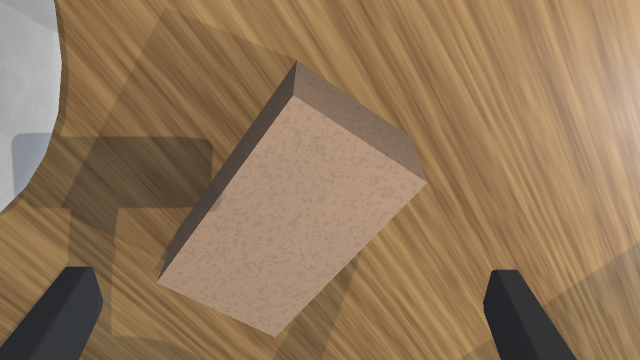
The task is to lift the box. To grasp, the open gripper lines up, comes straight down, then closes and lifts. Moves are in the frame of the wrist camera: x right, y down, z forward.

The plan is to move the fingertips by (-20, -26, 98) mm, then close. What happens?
A finger hits the box on the way in.

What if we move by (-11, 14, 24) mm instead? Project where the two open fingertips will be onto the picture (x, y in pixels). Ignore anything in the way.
(97, 313) and (423, 315)

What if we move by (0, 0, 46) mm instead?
(157, 256) and (442, 258)
